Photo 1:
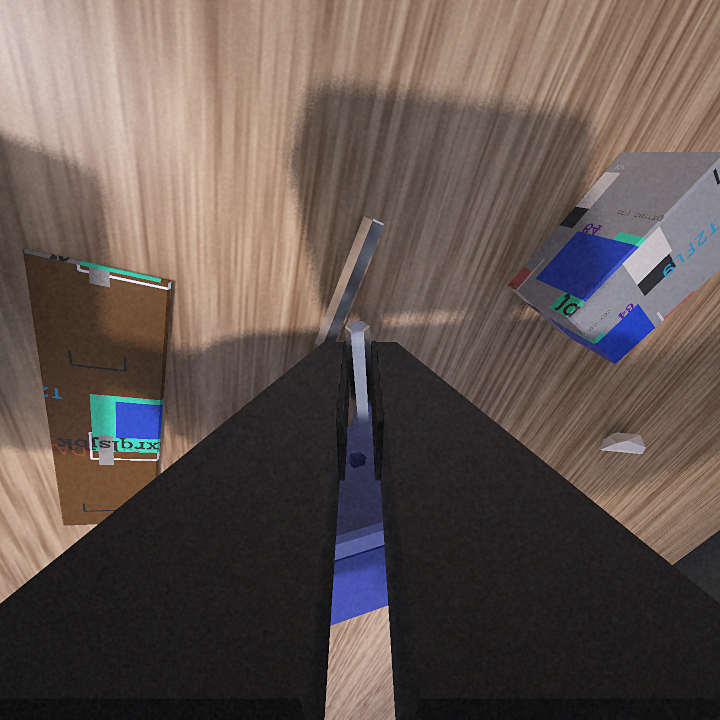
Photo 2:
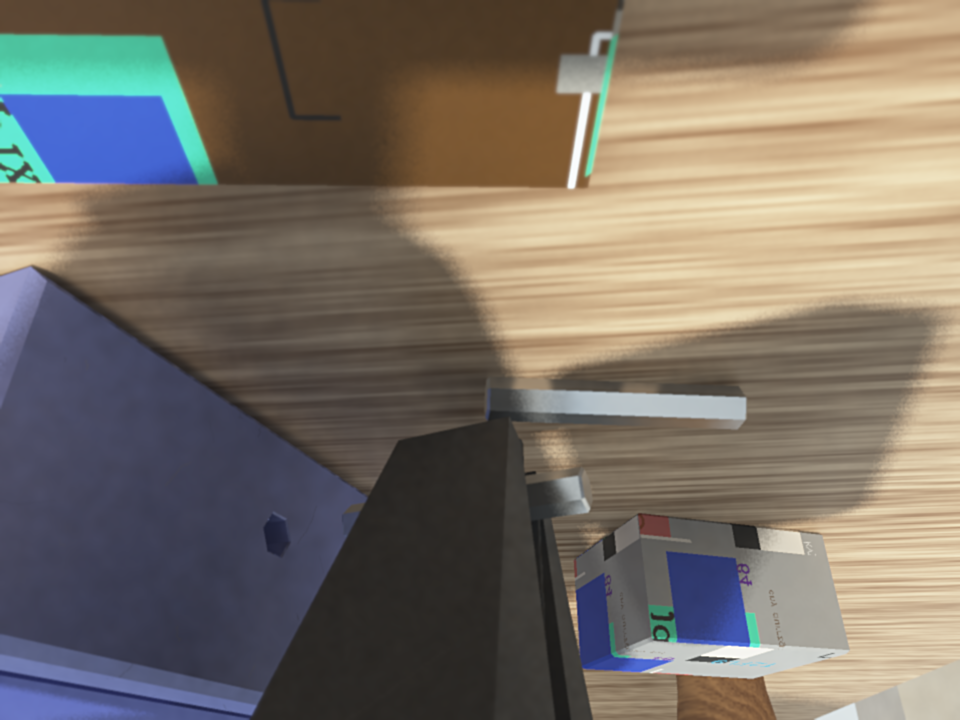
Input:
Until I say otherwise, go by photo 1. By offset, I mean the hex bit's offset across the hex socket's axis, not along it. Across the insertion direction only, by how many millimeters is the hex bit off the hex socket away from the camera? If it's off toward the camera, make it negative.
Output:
+1.7 mm
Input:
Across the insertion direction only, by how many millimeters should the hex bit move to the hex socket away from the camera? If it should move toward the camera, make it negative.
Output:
-1.7 mm
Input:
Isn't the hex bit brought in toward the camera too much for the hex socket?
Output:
No
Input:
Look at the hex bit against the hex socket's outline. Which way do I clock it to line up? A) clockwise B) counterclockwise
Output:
B
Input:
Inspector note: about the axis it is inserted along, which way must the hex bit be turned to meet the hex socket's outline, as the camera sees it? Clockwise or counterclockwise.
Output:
counterclockwise
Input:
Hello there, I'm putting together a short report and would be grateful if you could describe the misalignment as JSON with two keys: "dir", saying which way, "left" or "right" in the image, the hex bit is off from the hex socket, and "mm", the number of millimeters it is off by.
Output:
{"dir": "right", "mm": 3.0}
